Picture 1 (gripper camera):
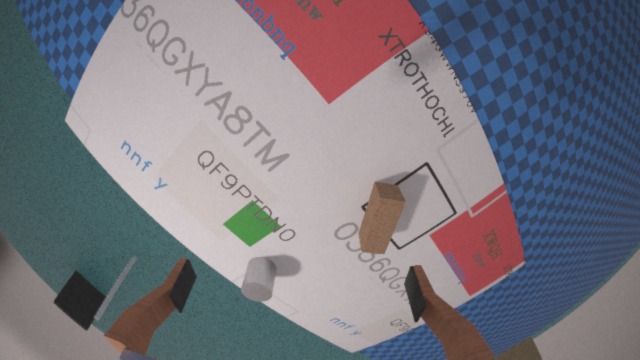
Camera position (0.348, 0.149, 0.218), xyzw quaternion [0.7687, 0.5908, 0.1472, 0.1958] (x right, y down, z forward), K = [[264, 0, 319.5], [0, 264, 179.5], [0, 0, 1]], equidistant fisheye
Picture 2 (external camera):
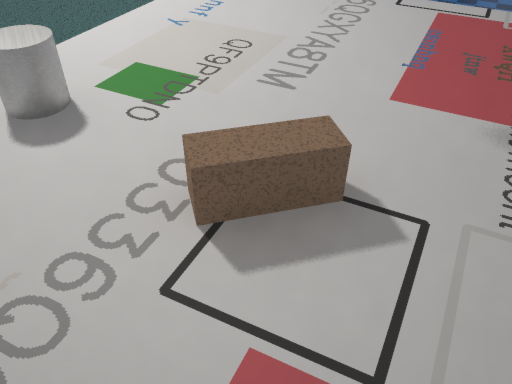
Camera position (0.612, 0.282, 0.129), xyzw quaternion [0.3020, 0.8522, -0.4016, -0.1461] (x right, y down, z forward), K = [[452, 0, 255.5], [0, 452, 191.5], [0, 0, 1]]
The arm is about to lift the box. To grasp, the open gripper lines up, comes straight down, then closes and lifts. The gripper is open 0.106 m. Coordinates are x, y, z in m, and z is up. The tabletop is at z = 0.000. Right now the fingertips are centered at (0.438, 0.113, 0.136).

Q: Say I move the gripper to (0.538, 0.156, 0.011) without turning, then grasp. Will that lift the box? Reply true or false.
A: true

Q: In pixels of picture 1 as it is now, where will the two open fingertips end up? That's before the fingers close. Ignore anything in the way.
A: (324, 239) and (421, 237)

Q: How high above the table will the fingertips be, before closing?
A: 0.011 m

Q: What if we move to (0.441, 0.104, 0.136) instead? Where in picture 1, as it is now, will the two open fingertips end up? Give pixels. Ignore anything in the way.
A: (184, 274) and (390, 283)

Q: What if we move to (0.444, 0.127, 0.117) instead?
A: (230, 249) and (422, 250)

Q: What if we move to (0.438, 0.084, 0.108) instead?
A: (174, 240) and (345, 249)

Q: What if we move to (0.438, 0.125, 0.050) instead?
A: (250, 181) and (392, 183)
